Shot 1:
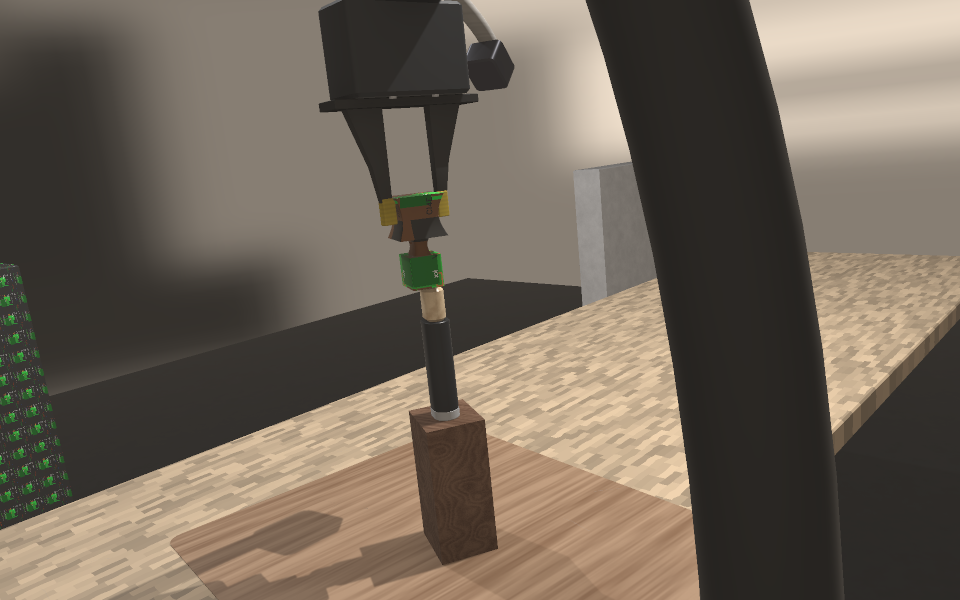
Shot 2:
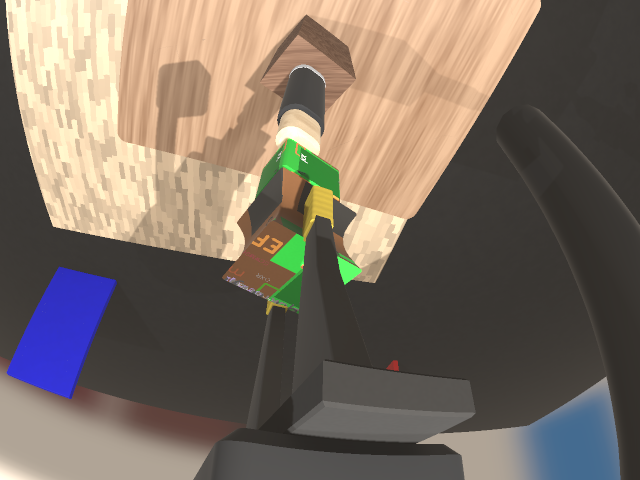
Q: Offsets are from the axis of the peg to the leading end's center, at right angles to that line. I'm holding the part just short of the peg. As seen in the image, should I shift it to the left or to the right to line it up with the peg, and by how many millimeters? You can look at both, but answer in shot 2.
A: To the left, 3 mm
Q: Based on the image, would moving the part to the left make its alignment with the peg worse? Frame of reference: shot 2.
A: No
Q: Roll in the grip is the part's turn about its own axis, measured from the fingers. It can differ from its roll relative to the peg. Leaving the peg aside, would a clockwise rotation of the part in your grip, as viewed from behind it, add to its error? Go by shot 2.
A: Yes
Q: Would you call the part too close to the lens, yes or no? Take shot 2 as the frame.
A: No
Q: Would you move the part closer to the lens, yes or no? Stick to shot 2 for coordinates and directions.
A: Yes
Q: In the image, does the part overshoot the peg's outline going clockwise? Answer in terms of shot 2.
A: No.
